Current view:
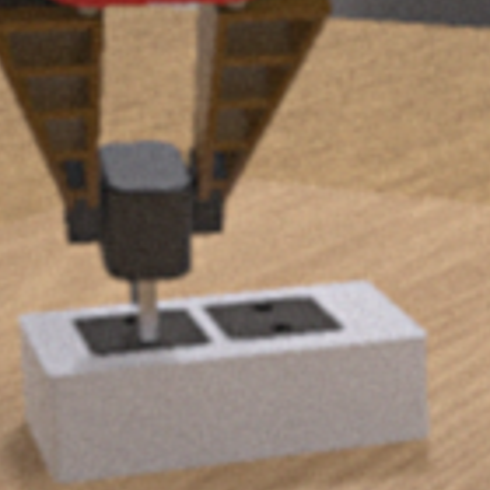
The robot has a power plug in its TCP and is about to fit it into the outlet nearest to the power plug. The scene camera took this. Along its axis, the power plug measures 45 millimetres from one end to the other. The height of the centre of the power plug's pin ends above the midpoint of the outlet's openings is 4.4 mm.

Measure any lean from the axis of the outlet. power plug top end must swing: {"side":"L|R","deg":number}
{"side":"L","deg":3}

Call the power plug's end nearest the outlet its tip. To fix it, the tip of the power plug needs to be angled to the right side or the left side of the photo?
It needs to be angled to the right side.

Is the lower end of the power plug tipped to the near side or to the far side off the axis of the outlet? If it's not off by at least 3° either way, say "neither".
far side

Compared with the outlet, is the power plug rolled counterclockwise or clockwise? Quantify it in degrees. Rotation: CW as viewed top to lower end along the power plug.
clockwise, 3°

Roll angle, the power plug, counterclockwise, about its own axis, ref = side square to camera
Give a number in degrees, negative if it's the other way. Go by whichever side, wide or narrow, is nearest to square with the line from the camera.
8

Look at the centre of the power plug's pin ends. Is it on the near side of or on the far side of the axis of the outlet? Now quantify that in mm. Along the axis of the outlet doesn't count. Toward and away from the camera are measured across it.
Unclear from this view: probably between 8 mm to the near side and 7 mm to the far side. I'd look again from closer, or from another side.
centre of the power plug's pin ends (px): (141, 319)
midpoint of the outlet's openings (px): (140, 331)
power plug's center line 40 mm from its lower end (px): (143, 182)
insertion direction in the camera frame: [0.00, 0.97, 0.24]
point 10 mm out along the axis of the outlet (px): (139, 295)
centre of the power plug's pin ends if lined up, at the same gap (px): (140, 315)
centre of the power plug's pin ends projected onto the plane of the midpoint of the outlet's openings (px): (142, 335)
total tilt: 11°
